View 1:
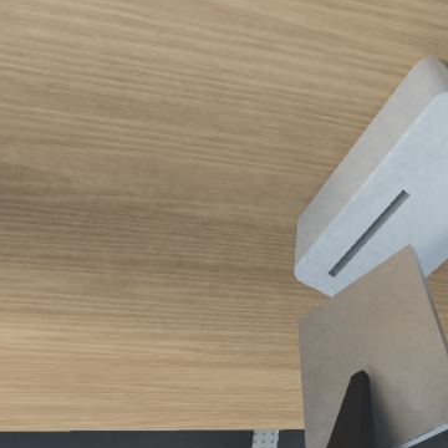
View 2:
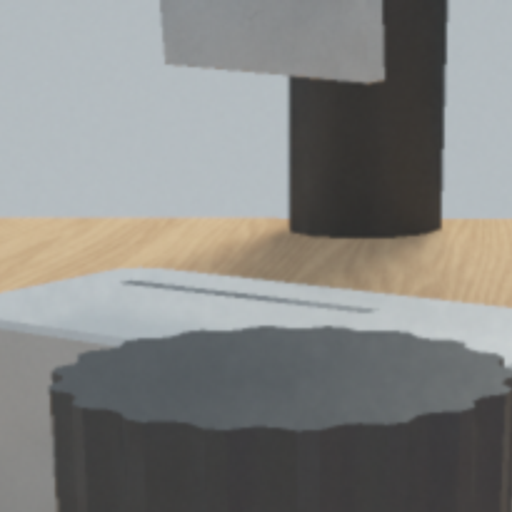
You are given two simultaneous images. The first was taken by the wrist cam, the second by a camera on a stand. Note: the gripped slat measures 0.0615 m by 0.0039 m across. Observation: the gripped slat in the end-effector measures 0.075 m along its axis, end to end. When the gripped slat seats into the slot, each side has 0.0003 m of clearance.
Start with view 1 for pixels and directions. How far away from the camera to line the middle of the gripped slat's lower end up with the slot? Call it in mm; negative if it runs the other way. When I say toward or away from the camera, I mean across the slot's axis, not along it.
+6.0
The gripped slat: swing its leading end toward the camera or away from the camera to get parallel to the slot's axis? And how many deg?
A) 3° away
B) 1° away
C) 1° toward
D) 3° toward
A
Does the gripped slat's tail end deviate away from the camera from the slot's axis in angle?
Yes
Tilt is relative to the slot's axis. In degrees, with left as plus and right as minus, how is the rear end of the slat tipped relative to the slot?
-5°
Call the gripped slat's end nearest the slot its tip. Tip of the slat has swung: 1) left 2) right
1
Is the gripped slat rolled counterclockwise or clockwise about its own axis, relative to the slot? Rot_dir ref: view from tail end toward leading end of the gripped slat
Clockwise
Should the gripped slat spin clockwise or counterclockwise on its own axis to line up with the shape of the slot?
Counterclockwise
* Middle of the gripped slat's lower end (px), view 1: (353, 285)
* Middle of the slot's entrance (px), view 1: (365, 237)
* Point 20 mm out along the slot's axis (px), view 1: (368, 262)
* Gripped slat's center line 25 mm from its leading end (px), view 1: (361, 331)
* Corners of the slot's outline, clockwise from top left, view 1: (403, 189), (410, 195), (334, 277), (327, 273)
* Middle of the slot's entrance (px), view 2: (241, 295)
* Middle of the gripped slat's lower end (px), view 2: (267, 71)
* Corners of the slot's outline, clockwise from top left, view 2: (117, 283), (131, 280), (380, 309), (366, 313)
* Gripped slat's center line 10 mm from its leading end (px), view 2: (263, 17)
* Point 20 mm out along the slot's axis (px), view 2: (240, 192)
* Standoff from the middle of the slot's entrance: 41.9 mm
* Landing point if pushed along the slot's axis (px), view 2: (269, 288)
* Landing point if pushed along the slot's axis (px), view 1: (349, 228)
